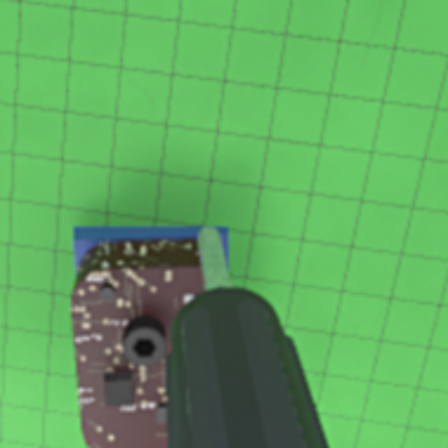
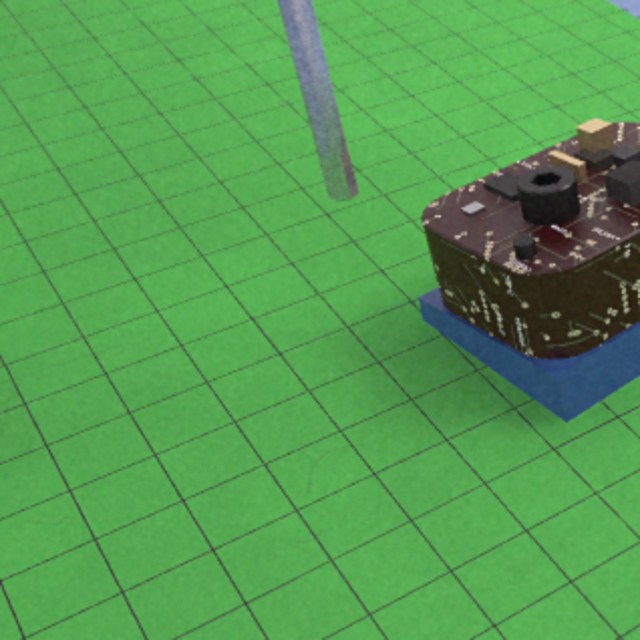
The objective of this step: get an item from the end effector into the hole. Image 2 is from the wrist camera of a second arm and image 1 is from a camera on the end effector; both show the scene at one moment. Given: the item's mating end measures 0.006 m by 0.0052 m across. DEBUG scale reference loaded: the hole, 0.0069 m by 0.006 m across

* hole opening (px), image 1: [144, 348]
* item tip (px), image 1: [208, 235]
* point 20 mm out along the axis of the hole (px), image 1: [143, 388]
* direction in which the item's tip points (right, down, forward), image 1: [-0.02, -0.35, 0.94]
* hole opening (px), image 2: [546, 178]
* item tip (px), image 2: [344, 196]
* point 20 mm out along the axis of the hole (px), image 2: [530, 92]
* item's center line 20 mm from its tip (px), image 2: [320, 104]
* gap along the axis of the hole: 5.2 mm
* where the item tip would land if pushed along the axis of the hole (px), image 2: [350, 218]
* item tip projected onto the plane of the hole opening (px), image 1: [207, 228]
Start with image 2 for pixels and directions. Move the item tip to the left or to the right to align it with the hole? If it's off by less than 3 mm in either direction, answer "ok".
right
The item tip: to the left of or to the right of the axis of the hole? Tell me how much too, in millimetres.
left, 41.2 mm
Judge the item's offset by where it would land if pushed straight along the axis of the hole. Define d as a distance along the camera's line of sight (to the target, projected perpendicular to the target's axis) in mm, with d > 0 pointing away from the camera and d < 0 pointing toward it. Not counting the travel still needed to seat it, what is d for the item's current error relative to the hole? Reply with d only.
-1.9
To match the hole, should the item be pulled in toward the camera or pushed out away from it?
Pushed out
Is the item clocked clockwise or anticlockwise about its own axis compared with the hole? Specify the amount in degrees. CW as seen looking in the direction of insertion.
Can't tell exactly from this view: somewhere between 16.0° clockwise and 11.0° anticlockwise. A closer look or another angle would help.
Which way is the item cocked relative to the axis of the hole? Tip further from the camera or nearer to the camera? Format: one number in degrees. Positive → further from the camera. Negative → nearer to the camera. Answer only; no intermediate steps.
-1.1
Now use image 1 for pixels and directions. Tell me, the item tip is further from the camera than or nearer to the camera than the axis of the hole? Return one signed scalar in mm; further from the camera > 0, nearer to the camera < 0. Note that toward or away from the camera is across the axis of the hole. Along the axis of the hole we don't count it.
-36.2
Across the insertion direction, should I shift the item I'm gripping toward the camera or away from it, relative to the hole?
I should shift it away from the camera.
